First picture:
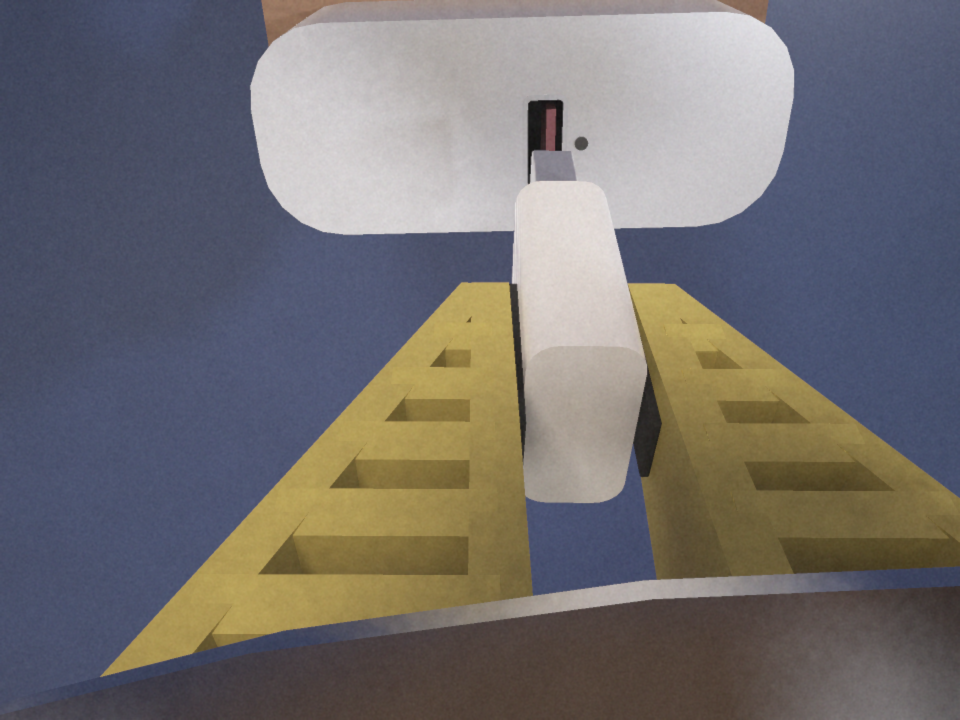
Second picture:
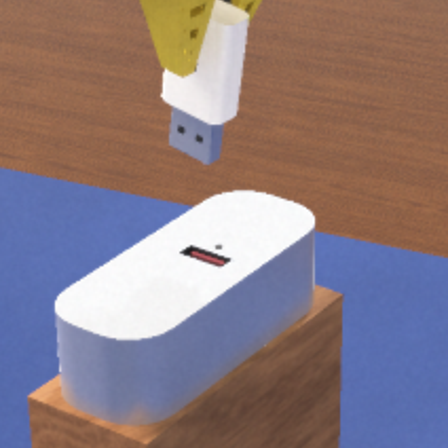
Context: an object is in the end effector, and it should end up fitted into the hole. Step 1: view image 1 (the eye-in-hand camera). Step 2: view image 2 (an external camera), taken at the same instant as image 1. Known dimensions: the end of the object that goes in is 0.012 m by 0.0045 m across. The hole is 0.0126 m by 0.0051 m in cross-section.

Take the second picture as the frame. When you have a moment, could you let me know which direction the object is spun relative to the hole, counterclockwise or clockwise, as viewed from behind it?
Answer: Clockwise

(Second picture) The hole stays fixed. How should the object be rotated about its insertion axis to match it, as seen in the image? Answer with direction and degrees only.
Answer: counterclockwise 2 degrees

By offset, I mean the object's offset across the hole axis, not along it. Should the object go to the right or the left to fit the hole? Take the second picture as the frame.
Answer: It should go to the right.

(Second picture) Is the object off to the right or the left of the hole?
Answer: It's off to the left.

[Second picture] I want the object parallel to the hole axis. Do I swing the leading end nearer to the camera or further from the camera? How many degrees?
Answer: 6 deg nearer

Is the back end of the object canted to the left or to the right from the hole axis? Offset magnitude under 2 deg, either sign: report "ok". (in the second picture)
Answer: right
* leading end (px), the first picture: (548, 198)
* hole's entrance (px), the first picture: (544, 143)
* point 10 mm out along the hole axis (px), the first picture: (549, 164)
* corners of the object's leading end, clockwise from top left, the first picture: (531, 149), (572, 150), (563, 243), (526, 243)
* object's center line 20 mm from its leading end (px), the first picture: (561, 300)
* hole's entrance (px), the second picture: (205, 256)
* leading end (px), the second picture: (194, 152)
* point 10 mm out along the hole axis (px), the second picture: (204, 219)
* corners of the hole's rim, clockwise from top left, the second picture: (178, 253), (190, 245), (233, 259), (220, 268)
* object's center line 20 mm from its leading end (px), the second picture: (202, 76)
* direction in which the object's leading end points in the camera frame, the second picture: [-0.15, 0.78, 0.61]
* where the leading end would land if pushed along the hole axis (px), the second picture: (196, 257)
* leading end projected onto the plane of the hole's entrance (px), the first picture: (534, 133)
